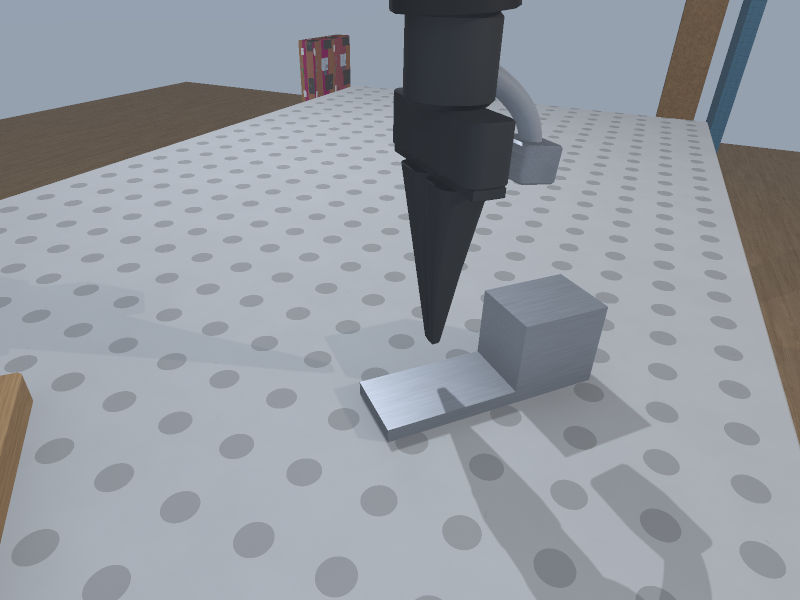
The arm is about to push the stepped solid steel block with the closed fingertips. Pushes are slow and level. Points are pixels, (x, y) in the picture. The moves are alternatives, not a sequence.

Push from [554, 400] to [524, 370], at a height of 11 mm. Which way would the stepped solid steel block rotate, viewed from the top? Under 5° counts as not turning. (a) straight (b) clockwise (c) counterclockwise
a

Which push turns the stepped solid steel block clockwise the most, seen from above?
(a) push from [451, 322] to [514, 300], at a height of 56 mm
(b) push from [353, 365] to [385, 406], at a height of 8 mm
(a)

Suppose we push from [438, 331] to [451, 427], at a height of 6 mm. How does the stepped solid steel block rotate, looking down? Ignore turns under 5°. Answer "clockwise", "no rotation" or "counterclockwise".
counterclockwise
